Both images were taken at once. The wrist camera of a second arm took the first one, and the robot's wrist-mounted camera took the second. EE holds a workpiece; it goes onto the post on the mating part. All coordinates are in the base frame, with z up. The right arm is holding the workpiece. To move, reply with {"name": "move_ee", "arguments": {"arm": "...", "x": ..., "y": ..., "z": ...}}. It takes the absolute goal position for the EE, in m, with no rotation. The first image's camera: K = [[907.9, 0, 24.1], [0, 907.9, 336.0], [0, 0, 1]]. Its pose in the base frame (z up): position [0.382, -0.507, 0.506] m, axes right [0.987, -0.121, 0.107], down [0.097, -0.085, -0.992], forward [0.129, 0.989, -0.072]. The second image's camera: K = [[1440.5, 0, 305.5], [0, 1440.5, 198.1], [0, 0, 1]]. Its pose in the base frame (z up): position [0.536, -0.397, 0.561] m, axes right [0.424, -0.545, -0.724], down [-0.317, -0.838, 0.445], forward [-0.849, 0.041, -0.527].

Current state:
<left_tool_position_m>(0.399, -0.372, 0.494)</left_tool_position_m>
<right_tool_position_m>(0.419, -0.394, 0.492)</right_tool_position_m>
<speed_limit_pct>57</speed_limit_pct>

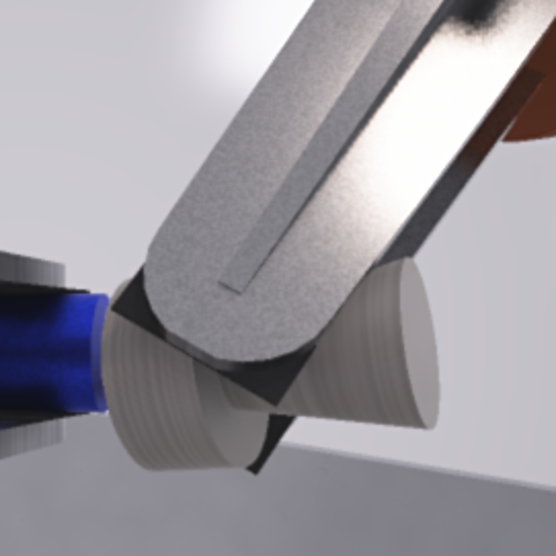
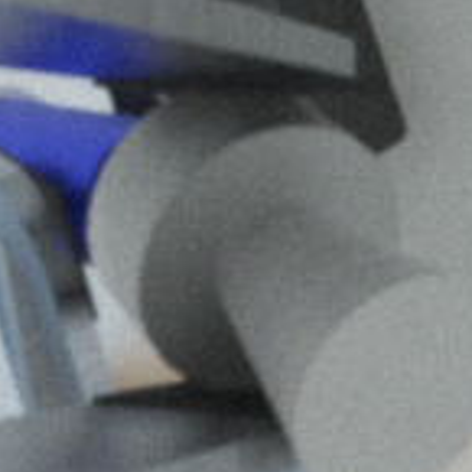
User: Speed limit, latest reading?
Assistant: 57%
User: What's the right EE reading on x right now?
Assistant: 0.419
